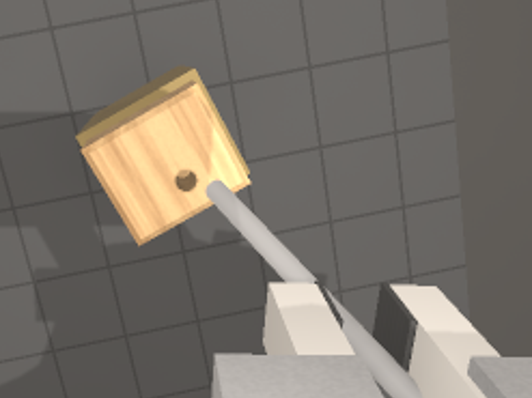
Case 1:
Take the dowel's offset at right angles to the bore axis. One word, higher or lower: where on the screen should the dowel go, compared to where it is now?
lower
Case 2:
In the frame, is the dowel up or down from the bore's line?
It's up from the line in the frame.
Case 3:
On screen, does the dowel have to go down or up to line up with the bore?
Down
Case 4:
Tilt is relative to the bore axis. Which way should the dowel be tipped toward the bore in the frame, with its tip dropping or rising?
dropping
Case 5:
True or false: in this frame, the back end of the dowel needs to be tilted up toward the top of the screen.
True
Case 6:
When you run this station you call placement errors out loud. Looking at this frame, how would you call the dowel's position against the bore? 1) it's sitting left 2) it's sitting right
2
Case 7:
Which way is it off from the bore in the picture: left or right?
Right
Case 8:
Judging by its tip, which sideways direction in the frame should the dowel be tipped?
Right
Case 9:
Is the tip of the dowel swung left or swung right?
It's swung left.
